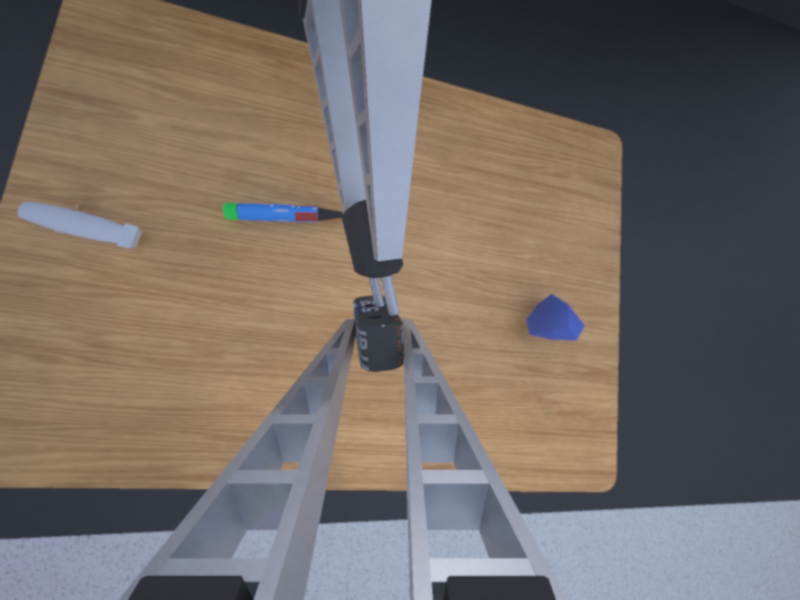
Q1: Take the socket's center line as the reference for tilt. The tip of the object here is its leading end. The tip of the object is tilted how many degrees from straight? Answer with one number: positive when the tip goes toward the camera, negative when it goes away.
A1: +2.2°

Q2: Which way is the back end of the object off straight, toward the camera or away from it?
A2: Away from the camera, by 2.2°.

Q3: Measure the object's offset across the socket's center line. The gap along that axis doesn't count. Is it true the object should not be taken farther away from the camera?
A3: No

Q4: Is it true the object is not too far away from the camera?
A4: Yes

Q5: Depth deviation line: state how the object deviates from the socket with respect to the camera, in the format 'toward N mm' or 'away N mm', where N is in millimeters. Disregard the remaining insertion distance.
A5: toward 8.0 mm

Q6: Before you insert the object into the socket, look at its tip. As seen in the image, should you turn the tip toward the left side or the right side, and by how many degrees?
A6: The left side, 9.0 degrees

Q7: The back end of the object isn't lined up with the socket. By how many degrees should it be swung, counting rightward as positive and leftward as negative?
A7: +9.0°

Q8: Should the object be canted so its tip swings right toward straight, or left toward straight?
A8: Left

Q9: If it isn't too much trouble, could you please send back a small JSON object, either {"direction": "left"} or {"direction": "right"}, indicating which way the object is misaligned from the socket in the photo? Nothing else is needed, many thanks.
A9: {"direction": "right"}

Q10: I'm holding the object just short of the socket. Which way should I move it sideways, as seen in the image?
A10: Left.

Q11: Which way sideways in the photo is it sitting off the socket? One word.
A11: right
